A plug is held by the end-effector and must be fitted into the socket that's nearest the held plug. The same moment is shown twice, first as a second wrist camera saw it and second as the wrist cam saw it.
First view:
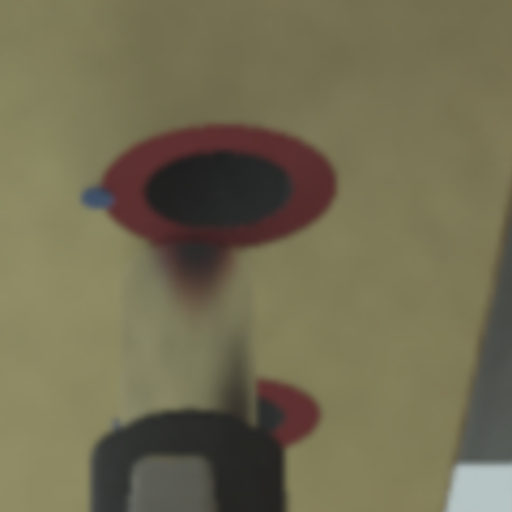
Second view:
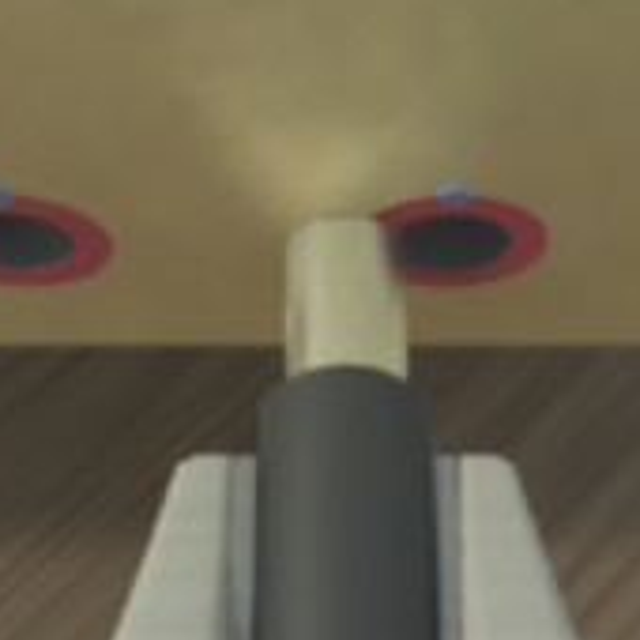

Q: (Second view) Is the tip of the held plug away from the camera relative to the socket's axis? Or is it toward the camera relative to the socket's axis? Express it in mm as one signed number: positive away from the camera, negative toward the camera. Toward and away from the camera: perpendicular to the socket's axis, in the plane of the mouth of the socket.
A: -2
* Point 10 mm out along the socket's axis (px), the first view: [223, 335]
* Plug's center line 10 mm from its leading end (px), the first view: [188, 398]
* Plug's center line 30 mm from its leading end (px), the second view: [345, 629]

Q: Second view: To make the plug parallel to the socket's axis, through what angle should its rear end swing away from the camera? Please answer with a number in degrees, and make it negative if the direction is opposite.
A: 1
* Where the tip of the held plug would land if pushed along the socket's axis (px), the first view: [187, 255]
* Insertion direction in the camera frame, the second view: [0.00, -0.90, 0.44]
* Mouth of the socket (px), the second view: [450, 243]
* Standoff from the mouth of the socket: 0 mm
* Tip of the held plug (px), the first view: [187, 258]
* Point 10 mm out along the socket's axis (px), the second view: [453, 365]
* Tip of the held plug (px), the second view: [346, 232]
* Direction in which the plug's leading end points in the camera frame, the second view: [0.00, -0.89, 0.46]
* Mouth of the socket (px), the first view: [218, 190]
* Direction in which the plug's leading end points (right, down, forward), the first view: [0.00, -0.89, 0.46]

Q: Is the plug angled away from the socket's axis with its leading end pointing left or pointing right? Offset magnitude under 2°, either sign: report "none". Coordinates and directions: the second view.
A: none
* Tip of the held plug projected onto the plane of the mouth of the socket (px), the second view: [346, 229]
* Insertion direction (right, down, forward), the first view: [-0.03, -0.89, 0.46]

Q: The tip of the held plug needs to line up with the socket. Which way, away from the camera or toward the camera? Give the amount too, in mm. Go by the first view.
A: Toward, 8 mm

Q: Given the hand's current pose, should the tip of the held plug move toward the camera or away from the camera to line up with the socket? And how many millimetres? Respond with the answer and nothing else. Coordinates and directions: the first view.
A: Toward, 8 mm
